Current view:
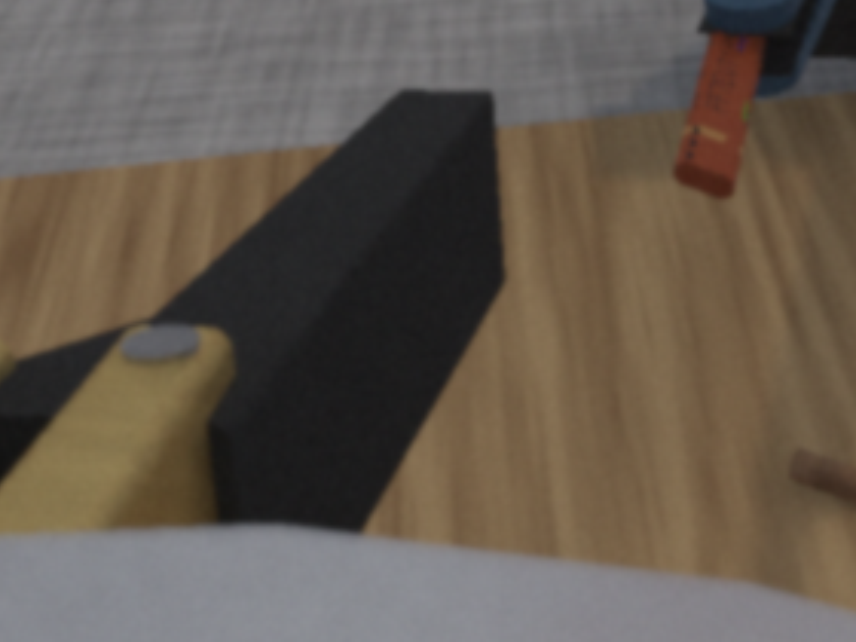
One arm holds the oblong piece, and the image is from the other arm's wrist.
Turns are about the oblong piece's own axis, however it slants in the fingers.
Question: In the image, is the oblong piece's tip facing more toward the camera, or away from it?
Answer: Toward
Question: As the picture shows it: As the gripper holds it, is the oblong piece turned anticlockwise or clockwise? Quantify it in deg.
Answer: 25° clockwise
